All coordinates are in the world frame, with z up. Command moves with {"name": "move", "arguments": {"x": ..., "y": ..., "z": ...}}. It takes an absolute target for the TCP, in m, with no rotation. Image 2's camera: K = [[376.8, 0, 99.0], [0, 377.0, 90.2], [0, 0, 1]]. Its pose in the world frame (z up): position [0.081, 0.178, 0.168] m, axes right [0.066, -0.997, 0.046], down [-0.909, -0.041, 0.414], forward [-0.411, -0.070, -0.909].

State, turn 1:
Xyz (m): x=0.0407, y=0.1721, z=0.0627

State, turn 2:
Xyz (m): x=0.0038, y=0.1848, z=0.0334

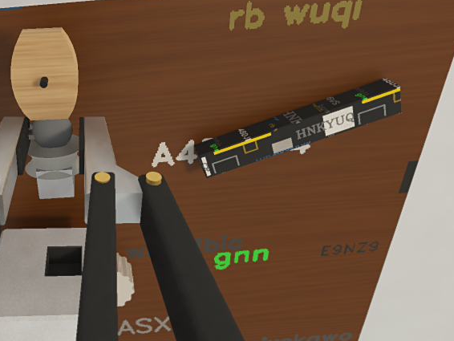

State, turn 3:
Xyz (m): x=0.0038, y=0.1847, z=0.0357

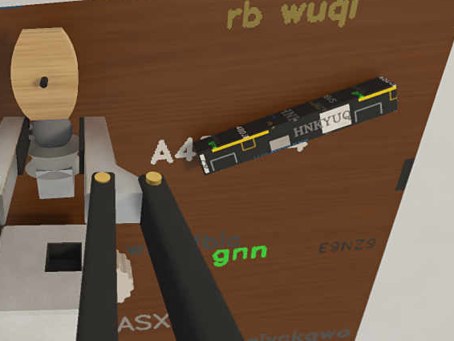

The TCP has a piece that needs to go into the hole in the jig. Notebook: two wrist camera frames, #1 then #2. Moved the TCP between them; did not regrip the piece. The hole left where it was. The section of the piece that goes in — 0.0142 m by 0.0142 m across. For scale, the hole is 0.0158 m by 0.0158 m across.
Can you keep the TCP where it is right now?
{"name": "move", "arguments": {"x": 0.0038, "y": 0.1847, "z": 0.0357}}
